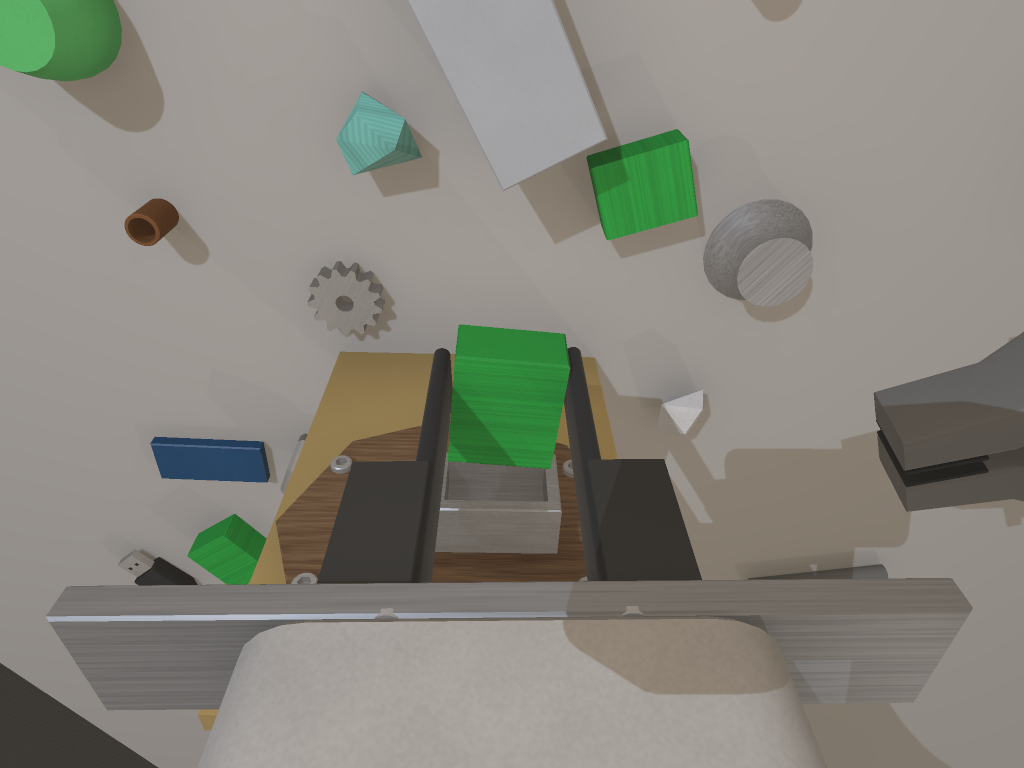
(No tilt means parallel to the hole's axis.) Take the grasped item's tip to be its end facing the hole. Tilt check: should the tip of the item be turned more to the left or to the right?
right
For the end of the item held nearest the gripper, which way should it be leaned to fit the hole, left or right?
left
